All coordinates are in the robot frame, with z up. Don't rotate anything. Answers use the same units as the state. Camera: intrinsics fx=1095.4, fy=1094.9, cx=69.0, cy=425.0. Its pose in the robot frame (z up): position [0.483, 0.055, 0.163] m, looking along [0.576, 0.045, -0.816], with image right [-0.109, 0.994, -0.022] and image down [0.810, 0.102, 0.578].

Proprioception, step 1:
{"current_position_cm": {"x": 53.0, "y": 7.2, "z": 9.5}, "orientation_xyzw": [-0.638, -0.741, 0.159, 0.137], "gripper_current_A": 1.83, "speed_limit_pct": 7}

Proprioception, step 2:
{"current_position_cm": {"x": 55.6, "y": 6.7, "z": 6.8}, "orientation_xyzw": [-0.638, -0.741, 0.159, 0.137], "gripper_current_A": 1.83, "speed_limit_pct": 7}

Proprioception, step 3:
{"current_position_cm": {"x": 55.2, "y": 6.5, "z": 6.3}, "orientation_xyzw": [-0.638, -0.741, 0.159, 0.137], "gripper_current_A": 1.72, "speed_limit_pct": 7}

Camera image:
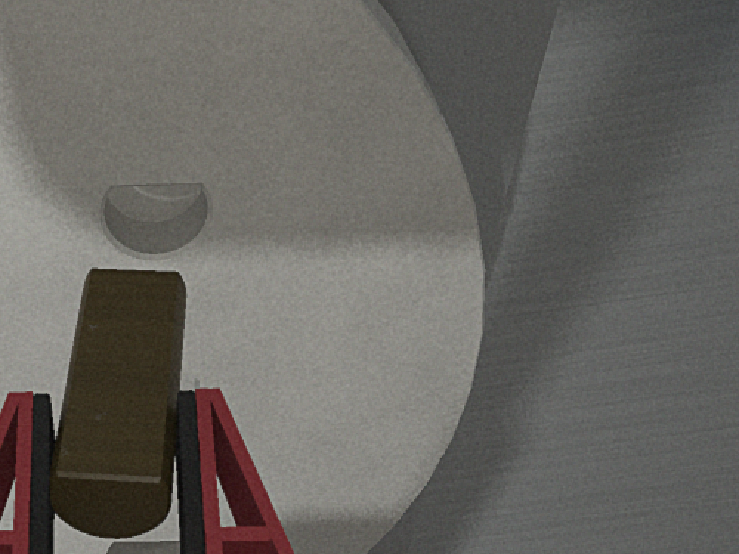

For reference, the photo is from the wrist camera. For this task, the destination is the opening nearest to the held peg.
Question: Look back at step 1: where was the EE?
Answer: {"x": 53.0, "y": 7.2, "z": 9.5}
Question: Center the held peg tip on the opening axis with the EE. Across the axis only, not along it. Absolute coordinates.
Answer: {"x": 54.7, "y": 6.7, "z": 6.4}
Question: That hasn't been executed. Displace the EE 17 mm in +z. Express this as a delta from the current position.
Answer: {"x": 0.0, "y": 0.0, "z": 1.7}
